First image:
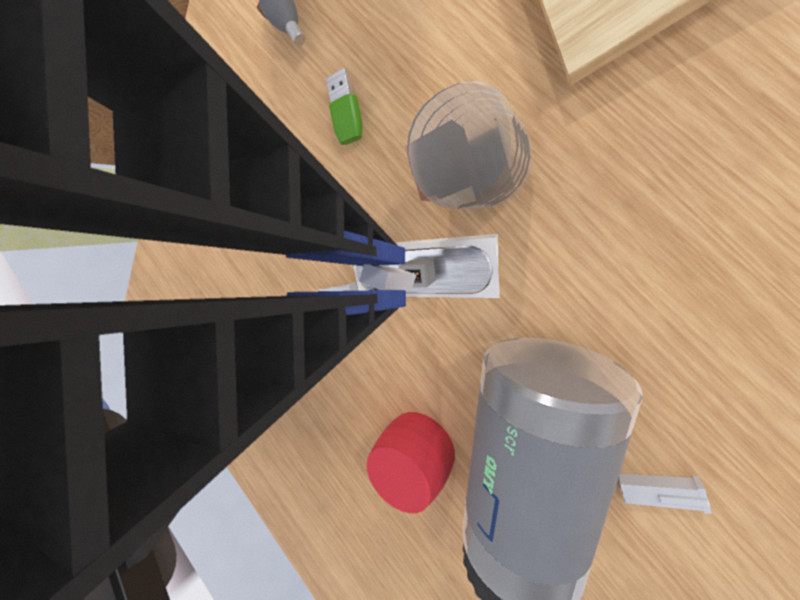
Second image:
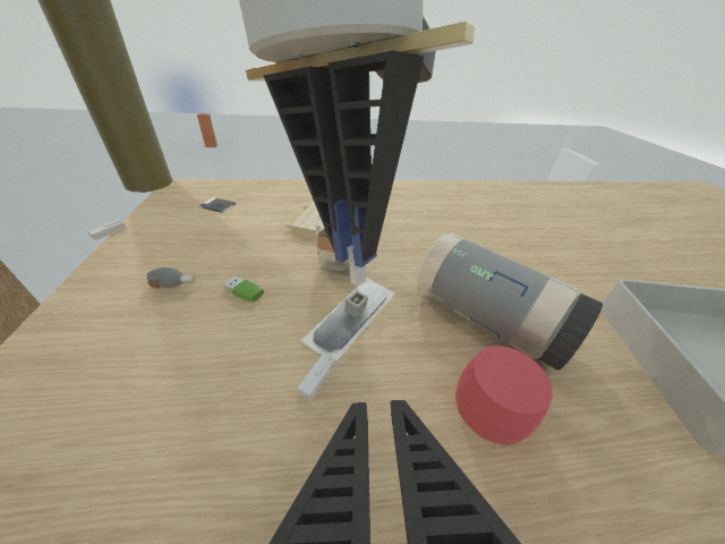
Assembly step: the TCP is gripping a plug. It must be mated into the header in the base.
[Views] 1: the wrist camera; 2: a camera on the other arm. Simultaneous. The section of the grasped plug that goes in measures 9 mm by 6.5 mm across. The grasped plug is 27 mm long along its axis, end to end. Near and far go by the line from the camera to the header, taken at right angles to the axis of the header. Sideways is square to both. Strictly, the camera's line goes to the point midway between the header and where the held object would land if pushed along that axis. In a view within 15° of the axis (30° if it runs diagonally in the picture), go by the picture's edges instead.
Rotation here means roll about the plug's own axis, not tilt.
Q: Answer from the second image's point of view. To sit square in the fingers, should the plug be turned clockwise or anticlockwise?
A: Anticlockwise

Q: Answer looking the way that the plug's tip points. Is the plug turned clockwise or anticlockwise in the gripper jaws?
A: Clockwise
